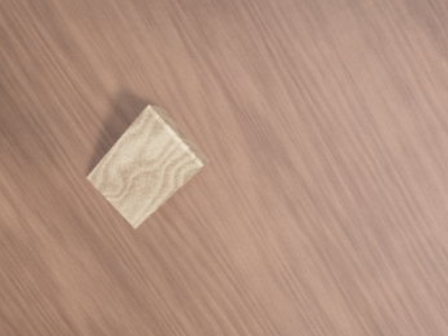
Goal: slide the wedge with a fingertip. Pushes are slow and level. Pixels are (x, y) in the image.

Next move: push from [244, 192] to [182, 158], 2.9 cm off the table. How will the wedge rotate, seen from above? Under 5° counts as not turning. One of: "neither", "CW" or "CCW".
CCW
